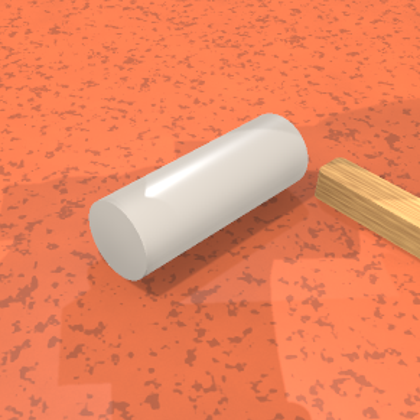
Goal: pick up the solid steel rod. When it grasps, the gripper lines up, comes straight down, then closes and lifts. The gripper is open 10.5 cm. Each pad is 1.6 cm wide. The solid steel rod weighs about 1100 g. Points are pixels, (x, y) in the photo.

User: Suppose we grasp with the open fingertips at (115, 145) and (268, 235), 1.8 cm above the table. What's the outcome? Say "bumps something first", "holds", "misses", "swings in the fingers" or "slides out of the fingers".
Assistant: holds
